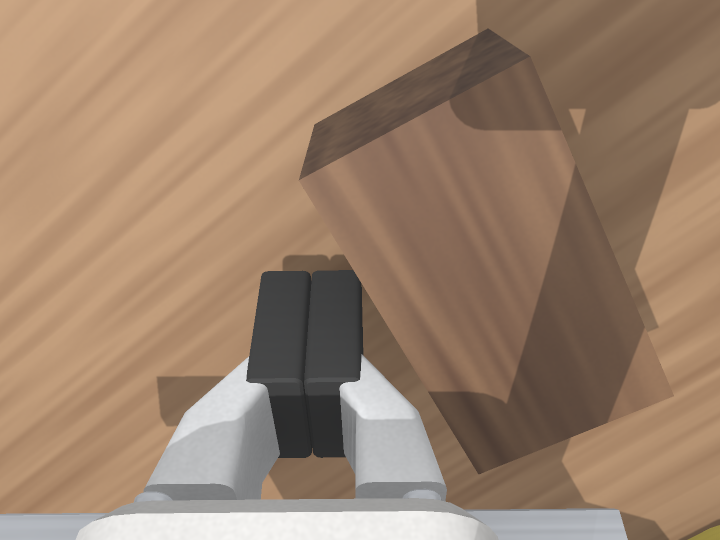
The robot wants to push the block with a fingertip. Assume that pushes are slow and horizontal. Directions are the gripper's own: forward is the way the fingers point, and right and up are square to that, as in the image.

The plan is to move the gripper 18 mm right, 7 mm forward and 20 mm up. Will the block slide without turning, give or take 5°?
No.

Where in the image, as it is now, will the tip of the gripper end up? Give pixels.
[408, 208]

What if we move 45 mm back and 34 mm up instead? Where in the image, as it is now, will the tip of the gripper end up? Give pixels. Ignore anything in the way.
[276, 405]

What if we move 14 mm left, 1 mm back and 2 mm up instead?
[240, 312]

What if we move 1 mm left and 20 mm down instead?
[314, 374]
